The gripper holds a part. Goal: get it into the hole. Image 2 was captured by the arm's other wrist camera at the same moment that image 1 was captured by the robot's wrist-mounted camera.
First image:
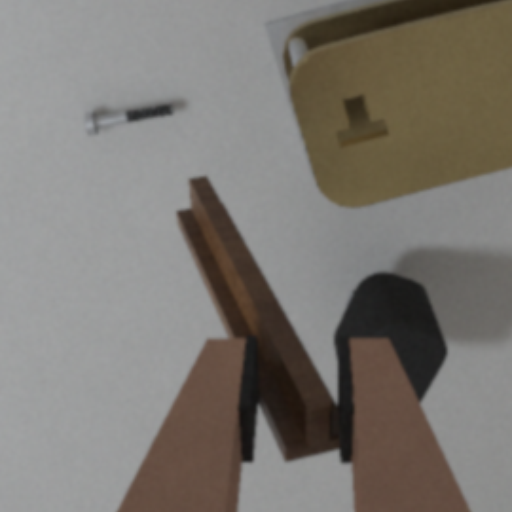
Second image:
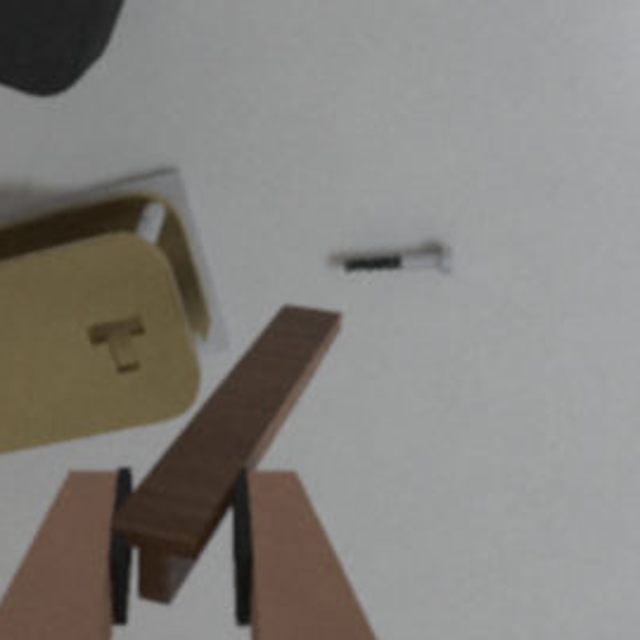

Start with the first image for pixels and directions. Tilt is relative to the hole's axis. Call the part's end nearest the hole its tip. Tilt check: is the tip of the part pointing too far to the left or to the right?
left

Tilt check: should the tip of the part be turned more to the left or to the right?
right

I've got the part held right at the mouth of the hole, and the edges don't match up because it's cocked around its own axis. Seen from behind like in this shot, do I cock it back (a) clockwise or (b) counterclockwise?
b

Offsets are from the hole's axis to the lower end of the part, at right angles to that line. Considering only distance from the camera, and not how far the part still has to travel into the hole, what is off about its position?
It is too far from the camera

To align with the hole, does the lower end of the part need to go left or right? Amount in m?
right, 0.0436 m

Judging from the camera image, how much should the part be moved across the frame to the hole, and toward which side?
43.6 mm toward the right

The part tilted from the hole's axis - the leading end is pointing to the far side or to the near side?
near side

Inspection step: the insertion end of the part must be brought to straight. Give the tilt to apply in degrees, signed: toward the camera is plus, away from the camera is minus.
-5°
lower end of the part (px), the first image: (198, 197)
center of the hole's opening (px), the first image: (359, 120)
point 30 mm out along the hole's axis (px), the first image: (376, 163)
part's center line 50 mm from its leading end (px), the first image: (255, 307)
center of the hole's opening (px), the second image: (120, 348)
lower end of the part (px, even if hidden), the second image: (312, 334)
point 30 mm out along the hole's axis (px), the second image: (98, 413)
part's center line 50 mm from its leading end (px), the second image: (238, 443)
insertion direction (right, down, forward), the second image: [0.10, -0.54, 0.83]
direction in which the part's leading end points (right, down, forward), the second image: [0.36, -0.47, 0.81]
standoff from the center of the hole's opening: 0.0171 m
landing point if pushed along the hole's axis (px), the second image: (310, 301)
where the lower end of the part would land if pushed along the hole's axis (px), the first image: (200, 170)

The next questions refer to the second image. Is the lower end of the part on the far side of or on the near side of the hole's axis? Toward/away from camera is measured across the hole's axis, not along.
near side

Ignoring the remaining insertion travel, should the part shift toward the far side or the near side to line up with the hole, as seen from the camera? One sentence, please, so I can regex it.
It should shift toward the far side.

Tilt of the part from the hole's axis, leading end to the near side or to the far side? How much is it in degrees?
far side, 1 degree
